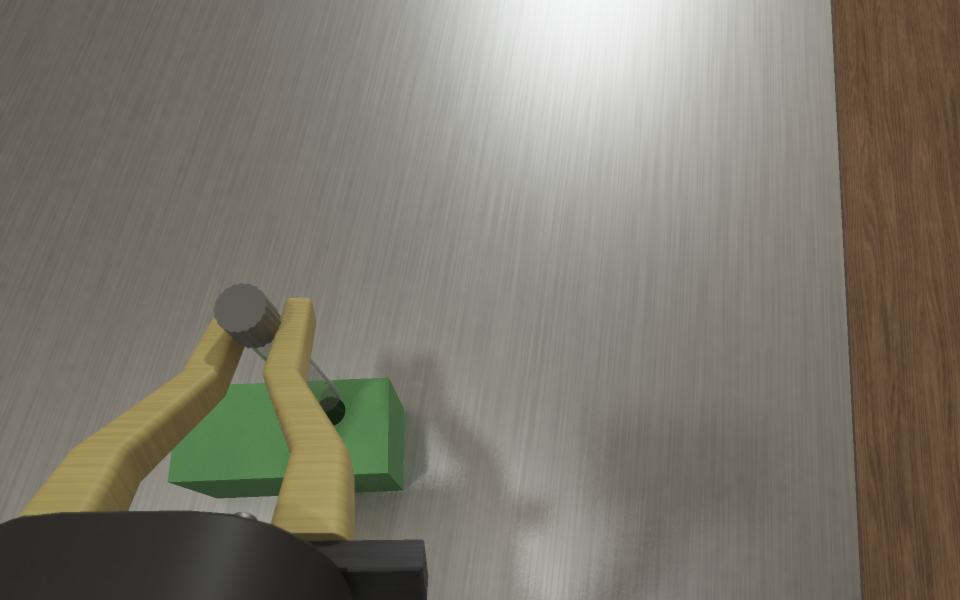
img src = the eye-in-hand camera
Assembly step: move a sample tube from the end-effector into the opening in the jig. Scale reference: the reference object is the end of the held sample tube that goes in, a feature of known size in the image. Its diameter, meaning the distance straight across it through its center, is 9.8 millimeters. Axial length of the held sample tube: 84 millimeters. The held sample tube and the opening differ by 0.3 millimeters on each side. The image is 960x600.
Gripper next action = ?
Move the sample tube 3.0 mm down in the image. Then push it straight in.
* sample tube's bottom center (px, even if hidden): (325, 398)
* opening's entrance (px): (330, 411)
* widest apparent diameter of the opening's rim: 31 px
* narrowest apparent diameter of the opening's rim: 28 px
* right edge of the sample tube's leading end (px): (338, 398)
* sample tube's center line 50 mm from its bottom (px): (283, 353)
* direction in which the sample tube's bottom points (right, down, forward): [0.03, 0.38, 0.93]
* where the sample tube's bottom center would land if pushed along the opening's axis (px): (329, 403)
